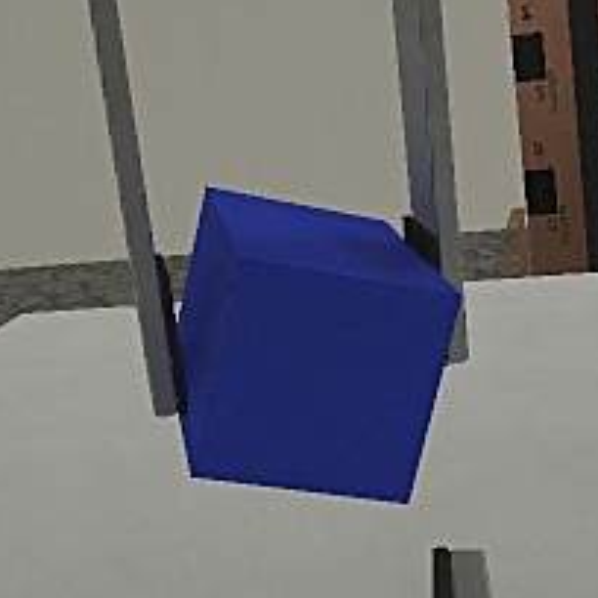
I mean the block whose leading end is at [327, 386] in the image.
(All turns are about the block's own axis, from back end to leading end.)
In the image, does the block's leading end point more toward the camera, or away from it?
Toward
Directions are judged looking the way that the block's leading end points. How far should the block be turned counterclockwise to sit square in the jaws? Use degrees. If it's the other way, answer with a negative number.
-19
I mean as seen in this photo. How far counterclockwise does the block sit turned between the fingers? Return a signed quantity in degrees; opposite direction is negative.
-19
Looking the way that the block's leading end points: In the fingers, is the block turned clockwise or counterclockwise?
Counterclockwise
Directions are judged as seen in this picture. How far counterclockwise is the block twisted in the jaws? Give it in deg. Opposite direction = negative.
-19
